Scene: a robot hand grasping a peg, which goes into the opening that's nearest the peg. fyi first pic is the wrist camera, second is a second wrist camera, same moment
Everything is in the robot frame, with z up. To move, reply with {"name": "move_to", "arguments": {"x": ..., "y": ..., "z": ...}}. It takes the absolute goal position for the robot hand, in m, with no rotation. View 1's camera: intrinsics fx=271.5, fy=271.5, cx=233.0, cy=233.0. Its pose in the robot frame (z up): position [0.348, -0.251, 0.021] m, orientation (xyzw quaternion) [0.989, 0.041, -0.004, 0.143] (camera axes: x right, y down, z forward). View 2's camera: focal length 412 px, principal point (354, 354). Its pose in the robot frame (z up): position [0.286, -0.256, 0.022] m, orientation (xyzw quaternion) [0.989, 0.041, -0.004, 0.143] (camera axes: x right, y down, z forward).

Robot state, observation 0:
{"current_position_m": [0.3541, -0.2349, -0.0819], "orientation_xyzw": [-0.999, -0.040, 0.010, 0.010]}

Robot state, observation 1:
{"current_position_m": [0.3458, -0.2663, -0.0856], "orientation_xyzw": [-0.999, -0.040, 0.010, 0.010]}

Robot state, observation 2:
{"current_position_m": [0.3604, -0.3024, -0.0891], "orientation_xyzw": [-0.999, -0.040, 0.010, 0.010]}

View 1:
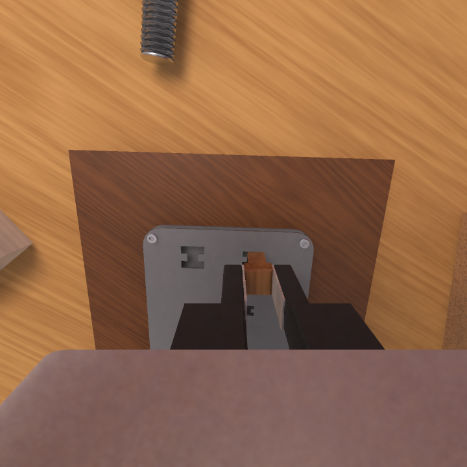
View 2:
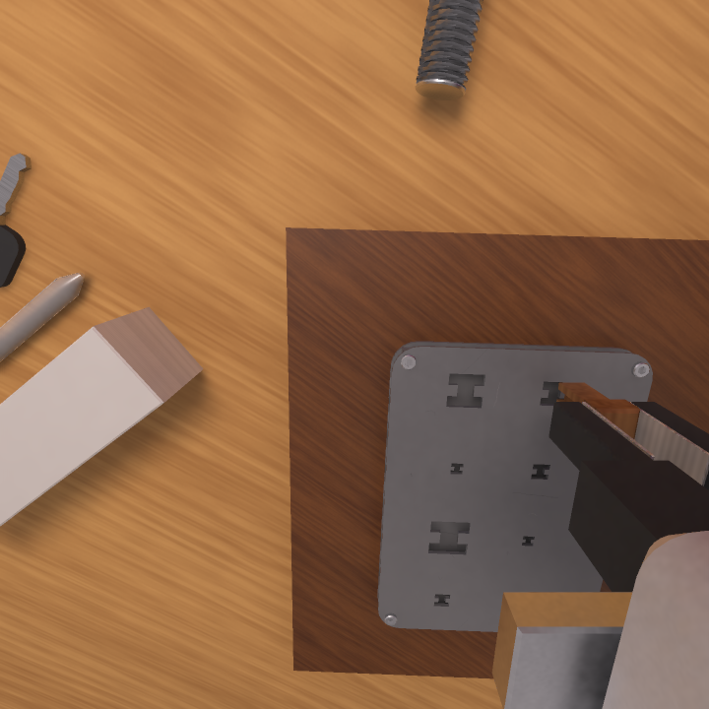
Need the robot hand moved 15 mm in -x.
{"name": "move_to", "arguments": {"x": 0.3454, "y": -0.3024, "z": -0.0891}}
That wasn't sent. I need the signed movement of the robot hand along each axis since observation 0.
[0.0063, -0.0675, -0.0072]
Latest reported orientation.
[-0.999, -0.040, 0.010, 0.010]
